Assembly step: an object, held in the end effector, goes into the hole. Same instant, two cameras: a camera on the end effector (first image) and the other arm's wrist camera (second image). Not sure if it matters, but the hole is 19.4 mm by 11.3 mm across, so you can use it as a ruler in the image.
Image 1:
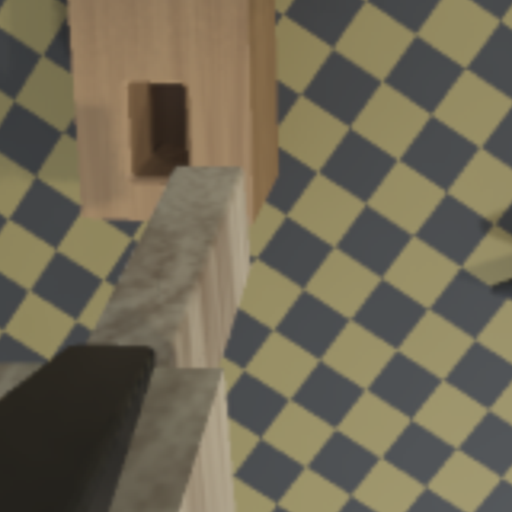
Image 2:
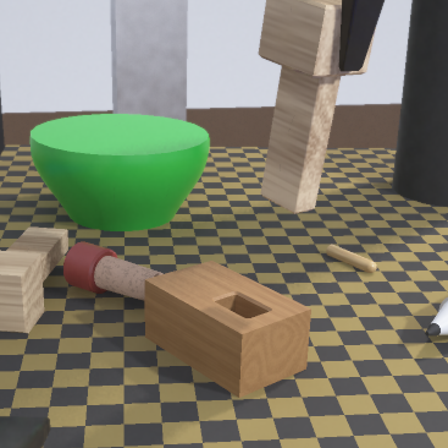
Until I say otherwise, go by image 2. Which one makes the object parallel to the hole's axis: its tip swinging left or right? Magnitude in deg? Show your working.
Tip at (287, 203)
50 mm back along its center line: (311, 67)
If it were straight, that would be at (296, 64)
The difference has a component of 15.4 px right
At about 2.93 px/mm, that's 15.4 / 2.93 = 5.3 mm
Its rear end leans asin(5.3 / 50) = 6° that way, so its tip points left
So: 6 degrees right

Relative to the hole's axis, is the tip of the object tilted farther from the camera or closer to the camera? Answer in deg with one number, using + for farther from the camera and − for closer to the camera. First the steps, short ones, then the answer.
If it were straight, the object would be seen about 72° from end-on
It's seen about 69° from end-on
Its rear end leans 72 - 69 = 3° closer to the camera, so its tip points farther from the camera
So: 3

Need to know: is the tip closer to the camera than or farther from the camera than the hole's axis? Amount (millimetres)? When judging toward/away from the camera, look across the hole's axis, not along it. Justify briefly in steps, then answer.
Image 2: tip at (287, 203), hole at (241, 304)
Image 1: tip at (214, 216), hole at (156, 132)
Let g be the gap along the axis, d the offset away from image 2's camera, and s the offset to the right in image 2
s ≈ 14.7 mm
In image 2 it looks 37.8 mm out along the axis: 0.91 g + 0.42 d - 0.01 s = 37.8
In image 1 it looks 4.2 mm out along the axis: 0.45 g - 0.89 d + 0.05 s = 4.2
Solving: g = 35.3 mm, d = 13.9 mm
So: 13.9 mm farther

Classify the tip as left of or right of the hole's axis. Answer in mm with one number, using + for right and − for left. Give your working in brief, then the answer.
Tip at (287, 203), hole at (241, 304)
Gap along the axis ≈ 35.4 mm
Pushed straight in, it lands at (281, 291)
Its miss has a component of 38.9 px right
Scale that way ≈ 2.65 px/mm
Offset = 38.9 / 2.65 = 14.7 mm
So: 14.7
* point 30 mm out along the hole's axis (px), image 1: (100, 196)
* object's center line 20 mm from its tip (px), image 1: (183, 292)
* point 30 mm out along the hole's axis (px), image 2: (244, 227)
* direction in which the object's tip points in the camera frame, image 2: [-0.15, 0.88, 0.46]
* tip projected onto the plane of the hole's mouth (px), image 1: (261, 136)

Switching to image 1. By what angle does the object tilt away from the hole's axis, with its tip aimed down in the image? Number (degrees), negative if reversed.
-7
